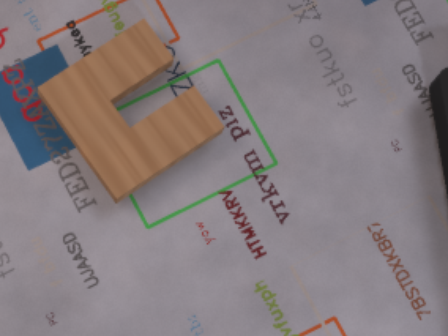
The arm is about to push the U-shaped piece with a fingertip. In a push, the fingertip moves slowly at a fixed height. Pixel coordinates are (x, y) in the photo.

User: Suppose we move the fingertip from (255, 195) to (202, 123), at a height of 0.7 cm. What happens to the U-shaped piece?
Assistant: It slides, and turns counterclockwise by about 15° (seen from above).
